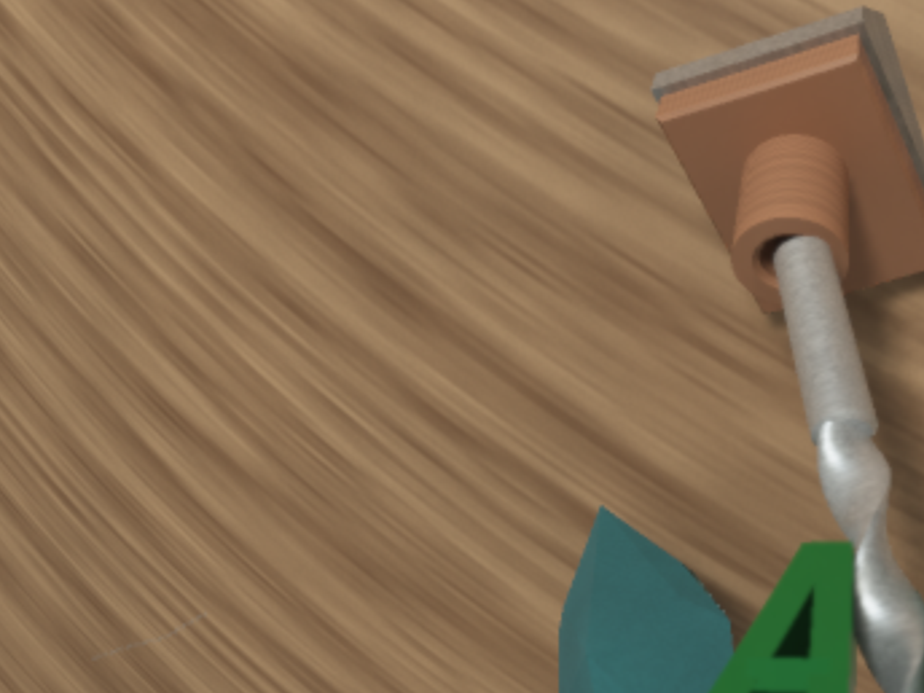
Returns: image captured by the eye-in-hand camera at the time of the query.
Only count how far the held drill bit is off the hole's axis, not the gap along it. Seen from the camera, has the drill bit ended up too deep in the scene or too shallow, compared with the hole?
Too shallow
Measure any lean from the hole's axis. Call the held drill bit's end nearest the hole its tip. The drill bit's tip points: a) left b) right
a
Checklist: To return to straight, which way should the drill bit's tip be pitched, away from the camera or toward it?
The tip should be pitched 3° away from the camera.
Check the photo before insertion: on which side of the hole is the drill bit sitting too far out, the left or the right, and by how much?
The right, 1.5 mm
